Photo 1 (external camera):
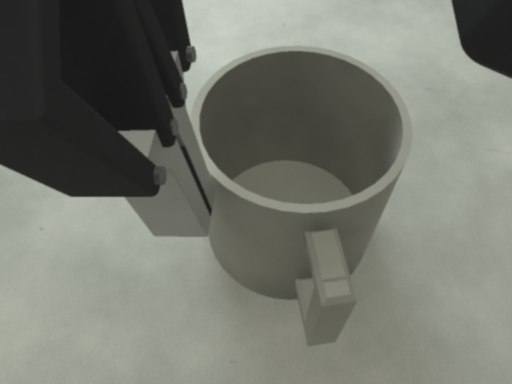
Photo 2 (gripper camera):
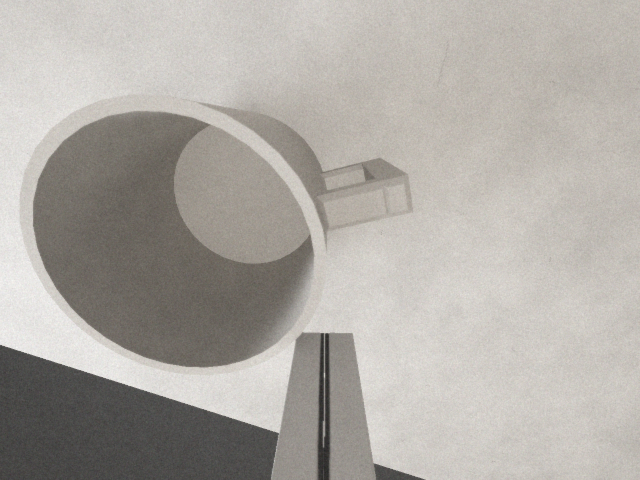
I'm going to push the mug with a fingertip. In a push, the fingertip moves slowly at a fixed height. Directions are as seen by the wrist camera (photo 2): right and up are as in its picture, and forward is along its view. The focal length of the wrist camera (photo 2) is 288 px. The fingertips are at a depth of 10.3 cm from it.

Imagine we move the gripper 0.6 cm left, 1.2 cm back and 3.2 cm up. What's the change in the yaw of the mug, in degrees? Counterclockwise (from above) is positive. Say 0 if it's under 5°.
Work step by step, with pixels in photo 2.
The push goes from (324, 351) to (305, 266).
In photo 2, it goes mostly up.
The center of mass is at (242, 210). Projected to the push's height, it's at (205, 247).
The push's line passes right of the center of mass.
Pushing up, right of the center of mass, turns it counterclockwise.
Answer: 24
